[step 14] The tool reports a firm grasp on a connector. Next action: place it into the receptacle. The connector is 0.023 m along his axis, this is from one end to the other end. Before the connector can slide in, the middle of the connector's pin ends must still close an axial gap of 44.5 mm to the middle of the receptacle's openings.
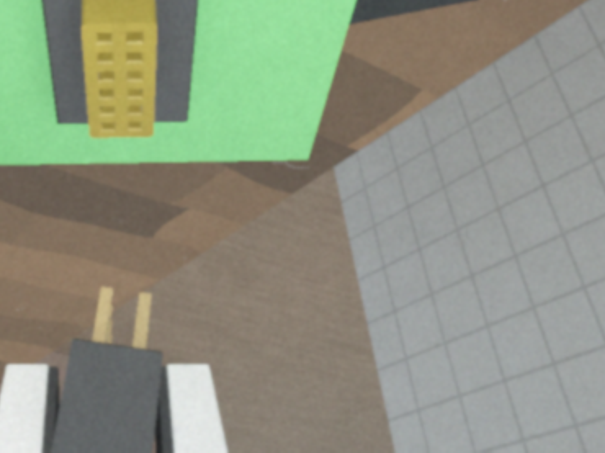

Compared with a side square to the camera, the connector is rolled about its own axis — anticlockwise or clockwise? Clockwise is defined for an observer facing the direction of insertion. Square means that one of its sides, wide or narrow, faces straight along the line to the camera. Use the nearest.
Anticlockwise

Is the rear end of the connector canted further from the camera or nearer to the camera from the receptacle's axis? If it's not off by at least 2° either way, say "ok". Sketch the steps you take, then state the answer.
If it were straight, the connector would be seen about 69° from end-on
It's seen about 68° from end-on
Its rear end leans 69 - 68 = 1° nearer to the camera, so its leading end points further from the camera
Answer: ok

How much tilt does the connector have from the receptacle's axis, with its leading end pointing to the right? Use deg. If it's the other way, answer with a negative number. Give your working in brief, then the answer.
Leading end at (124, 332)
10 mm back along its center line: (114, 403)
If it were straight, that would be at (125, 404)
The difference has a component of 11.3 px to the left
At about 7.41 px/mm, that's 11.3 / 7.41 = 1.5 mm
Its rear end leans asin(1.5 / 10) = 9° that way, so its leading end points to the right
Answer: 9

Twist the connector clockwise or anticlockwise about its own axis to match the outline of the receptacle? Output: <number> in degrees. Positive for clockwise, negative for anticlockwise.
-1

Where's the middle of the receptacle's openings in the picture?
(120, 85)

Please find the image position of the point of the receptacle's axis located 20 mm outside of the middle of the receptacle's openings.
(122, 182)

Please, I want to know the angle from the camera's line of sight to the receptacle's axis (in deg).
52°

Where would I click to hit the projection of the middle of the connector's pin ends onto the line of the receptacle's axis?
(124, 331)

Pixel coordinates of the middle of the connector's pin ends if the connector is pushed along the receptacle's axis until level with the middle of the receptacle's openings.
(120, 86)
